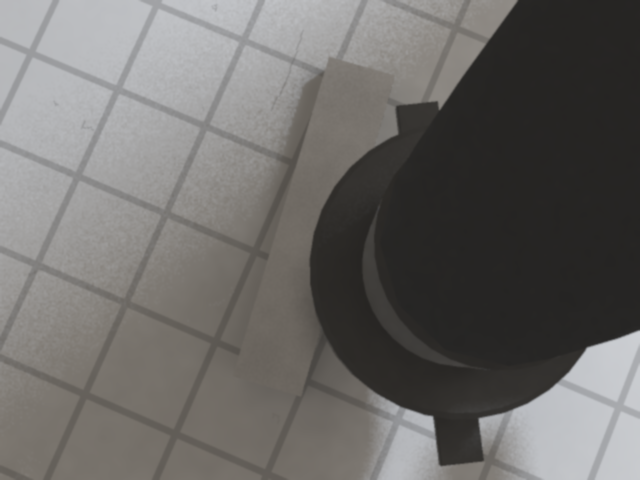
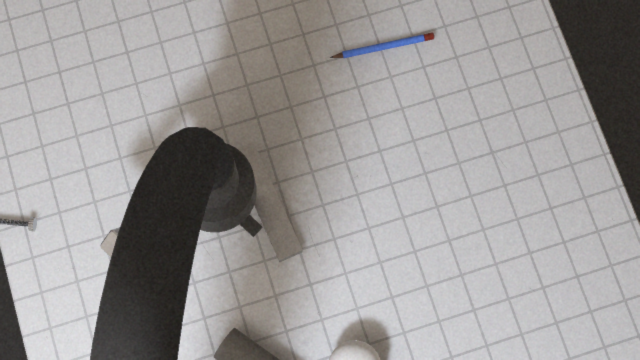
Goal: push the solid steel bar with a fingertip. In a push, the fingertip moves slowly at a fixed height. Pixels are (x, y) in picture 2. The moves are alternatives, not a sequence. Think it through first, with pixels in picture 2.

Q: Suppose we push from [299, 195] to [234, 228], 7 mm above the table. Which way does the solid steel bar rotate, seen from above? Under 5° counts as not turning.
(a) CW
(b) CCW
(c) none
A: Center of mass: [266, 201]
Looking along the push, its line passes 10 mm left of the center of mass.
Pushing on the left turns it clockwise.
Answer: a

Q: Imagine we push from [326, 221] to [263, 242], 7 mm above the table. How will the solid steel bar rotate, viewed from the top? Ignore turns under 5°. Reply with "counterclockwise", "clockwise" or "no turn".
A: Center of mass: [266, 201]
Looking along the push, its line passes 40 mm left of the center of mass.
Pushing on the left turns it clockwise.
Answer: clockwise

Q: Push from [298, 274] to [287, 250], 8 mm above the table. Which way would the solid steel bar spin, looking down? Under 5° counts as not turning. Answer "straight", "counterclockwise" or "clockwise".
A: Center of mass: [266, 201]
The line of the push goes through the center of mass.
That leaves almost no lever to turn it.
Answer: straight

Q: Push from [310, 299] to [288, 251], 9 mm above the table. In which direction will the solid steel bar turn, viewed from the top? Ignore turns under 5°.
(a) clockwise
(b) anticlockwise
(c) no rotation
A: Center of mass: [266, 201]
The line of the push goes through the center of mass.
That leaves almost no lever to turn it.
Answer: c

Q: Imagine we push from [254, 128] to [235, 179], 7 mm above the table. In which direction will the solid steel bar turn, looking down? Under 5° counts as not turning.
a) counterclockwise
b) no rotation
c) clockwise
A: Center of mass: [266, 201]
Looking along the push, its line passes 38 mm right of the center of mass.
Pushing on the right turns it counterclockwise.
Answer: a

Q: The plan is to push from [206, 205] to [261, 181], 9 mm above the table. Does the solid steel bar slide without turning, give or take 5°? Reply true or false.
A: Center of mass: [266, 201]
Looking along the push, its line passes 21 mm left of the center of mass.
Pushing on the left turns it clockwise.
Answer: false
